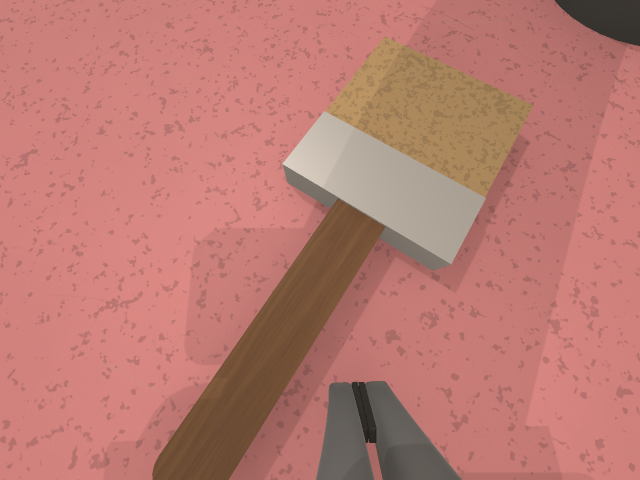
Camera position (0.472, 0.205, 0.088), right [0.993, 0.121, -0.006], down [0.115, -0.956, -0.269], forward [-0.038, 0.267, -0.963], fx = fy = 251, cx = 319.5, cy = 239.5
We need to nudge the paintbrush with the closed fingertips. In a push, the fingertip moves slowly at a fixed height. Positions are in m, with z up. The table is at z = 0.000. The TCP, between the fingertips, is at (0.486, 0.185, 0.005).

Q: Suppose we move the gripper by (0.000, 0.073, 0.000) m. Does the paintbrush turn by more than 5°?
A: No.

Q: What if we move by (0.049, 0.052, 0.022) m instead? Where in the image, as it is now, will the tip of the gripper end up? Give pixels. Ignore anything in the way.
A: (574, 215)

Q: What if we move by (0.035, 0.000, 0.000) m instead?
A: (476, 403)
